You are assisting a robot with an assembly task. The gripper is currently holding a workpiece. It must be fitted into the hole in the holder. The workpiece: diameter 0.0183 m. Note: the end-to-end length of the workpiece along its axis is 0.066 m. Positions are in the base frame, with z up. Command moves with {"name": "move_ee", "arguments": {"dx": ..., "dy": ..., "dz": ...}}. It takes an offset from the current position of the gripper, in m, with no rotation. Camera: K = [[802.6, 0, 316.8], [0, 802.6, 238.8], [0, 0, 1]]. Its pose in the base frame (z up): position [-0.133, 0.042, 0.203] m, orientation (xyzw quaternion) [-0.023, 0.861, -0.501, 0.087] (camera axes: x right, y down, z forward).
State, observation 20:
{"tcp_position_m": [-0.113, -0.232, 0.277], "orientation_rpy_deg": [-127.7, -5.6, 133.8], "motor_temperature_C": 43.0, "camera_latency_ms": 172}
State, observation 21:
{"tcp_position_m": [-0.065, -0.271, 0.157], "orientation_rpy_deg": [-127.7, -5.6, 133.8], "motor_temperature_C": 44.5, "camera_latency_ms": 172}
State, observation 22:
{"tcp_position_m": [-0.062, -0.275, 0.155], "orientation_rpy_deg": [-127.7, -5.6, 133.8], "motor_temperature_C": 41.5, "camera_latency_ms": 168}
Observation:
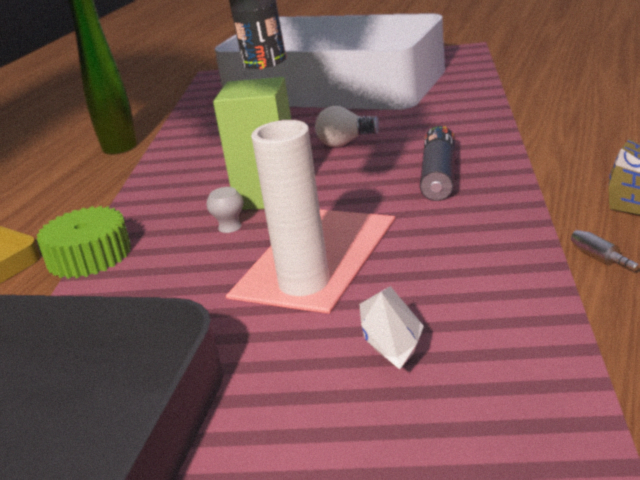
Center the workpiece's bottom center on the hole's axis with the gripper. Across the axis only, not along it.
{"name": "move_ee", "arguments": {"dx": -0.001, "dy": 0.000, "dz": 0.000}}
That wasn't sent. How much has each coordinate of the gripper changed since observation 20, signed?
[0.051, -0.043, -0.122]
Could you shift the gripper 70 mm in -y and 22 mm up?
{"name": "move_ee", "arguments": {"dx": 0.000, "dy": -0.070, "dz": 0.022}}
